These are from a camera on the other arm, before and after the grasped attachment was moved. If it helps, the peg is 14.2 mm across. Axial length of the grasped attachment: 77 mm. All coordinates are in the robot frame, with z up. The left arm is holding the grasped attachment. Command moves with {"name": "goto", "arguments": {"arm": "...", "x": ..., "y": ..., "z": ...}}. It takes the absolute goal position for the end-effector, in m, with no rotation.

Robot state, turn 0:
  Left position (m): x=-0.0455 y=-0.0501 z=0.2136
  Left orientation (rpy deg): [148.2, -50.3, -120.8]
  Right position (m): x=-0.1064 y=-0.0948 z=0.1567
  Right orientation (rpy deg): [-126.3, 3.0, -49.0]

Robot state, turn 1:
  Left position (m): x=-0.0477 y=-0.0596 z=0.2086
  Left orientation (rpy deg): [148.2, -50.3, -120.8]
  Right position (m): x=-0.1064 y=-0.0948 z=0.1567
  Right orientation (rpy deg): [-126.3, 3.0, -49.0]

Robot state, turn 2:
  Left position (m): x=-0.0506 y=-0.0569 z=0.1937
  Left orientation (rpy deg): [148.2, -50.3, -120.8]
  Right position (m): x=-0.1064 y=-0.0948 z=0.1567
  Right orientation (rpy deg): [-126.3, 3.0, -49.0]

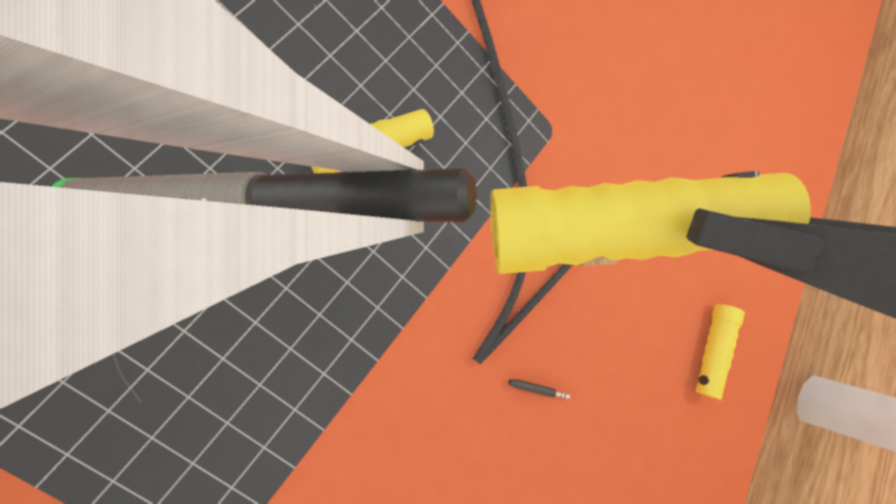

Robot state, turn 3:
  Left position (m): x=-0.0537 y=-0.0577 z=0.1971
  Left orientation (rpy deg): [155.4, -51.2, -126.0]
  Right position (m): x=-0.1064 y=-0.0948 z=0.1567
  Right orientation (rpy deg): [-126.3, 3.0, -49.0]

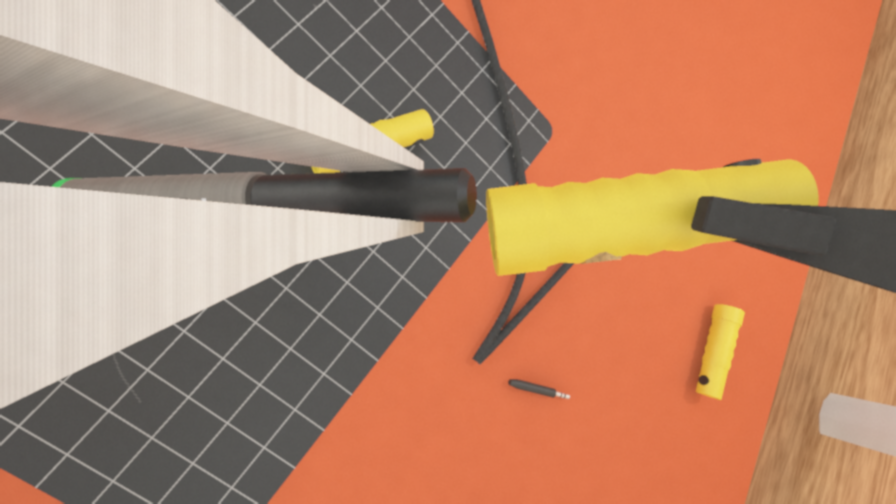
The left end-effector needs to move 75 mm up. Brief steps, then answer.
Now at x=-0.0537 y=-0.0577 z=0.1971
Move by x=0.0000 y=0.0000 z=0.0750
x: -0.0537 + 0.0000 = -0.0537
y: -0.0577 + 0.0000 = -0.0577
z: 0.1971 + 0.0750 = 0.2721
So: {"name": "goto", "arguments": {"arm": "left", "x": -0.0537, "y": -0.0577, "z": 0.2721}}
